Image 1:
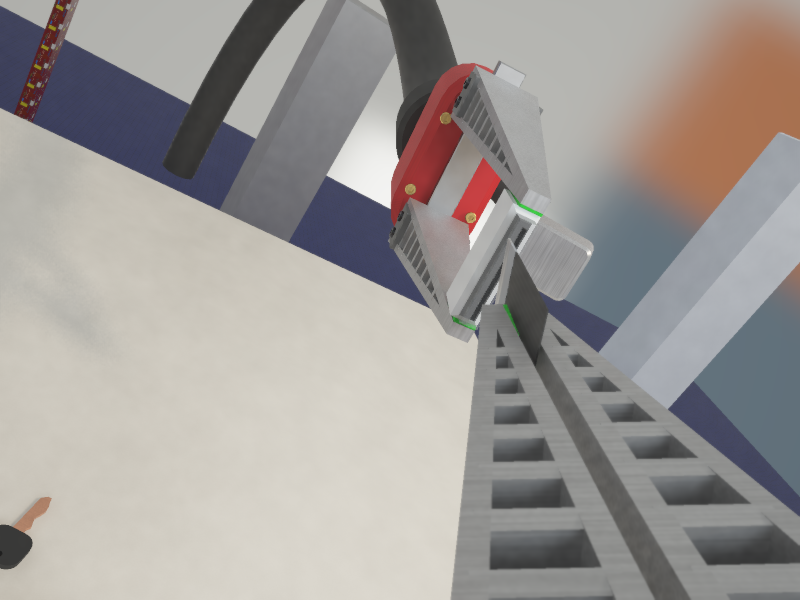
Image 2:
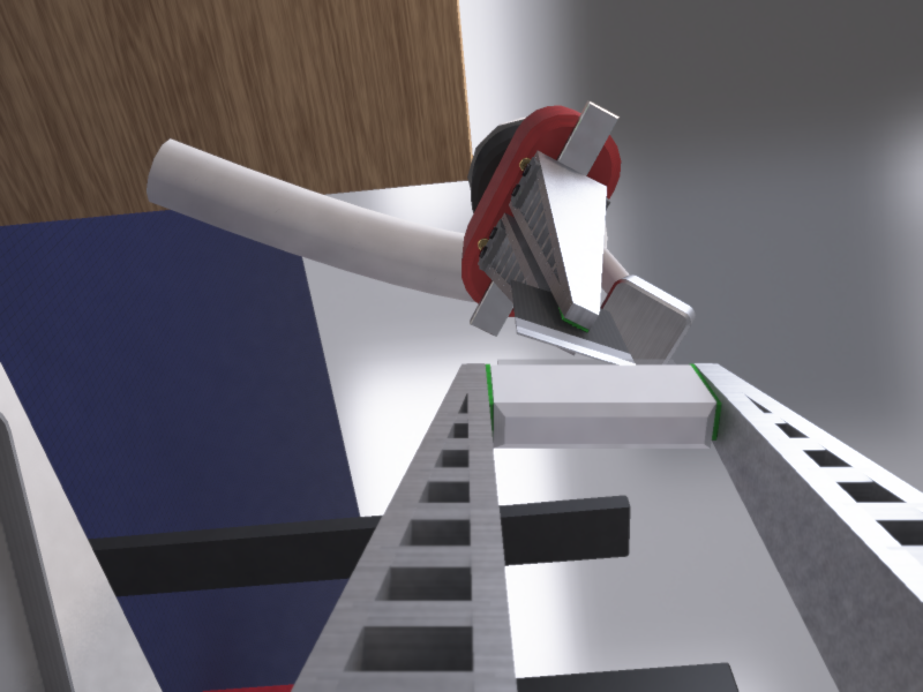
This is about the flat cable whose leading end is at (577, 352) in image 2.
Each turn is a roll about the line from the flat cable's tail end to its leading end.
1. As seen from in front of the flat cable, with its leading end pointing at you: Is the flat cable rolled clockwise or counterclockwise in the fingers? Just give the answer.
counterclockwise
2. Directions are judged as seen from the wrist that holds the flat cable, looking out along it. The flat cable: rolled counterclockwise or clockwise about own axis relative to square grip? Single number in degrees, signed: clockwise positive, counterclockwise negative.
9
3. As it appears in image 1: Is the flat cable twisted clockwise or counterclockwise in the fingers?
clockwise
